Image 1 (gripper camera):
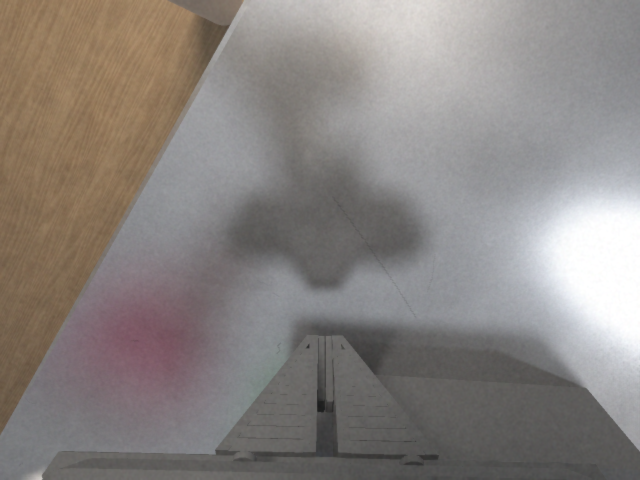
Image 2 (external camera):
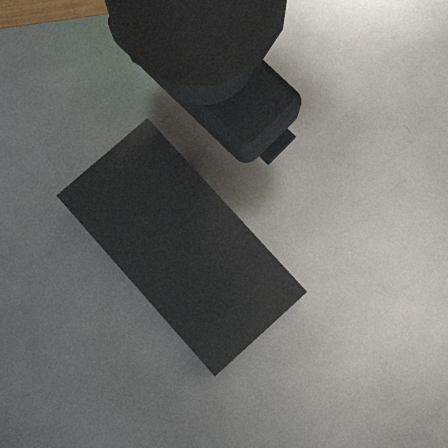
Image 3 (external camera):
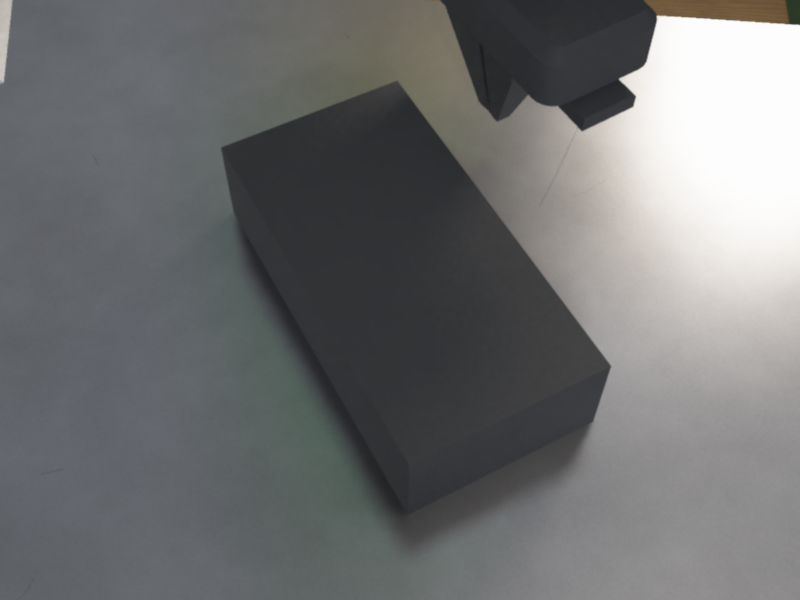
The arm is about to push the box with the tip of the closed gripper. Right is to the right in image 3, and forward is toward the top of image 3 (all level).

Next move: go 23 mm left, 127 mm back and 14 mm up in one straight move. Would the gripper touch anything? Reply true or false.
true
